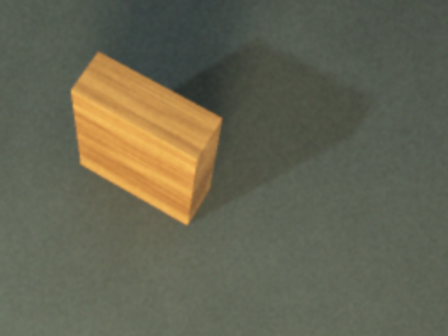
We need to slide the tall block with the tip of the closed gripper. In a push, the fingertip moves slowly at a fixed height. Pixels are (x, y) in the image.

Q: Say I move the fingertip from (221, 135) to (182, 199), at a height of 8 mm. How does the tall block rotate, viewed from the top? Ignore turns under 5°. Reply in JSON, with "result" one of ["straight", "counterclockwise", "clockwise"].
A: {"result": "clockwise"}
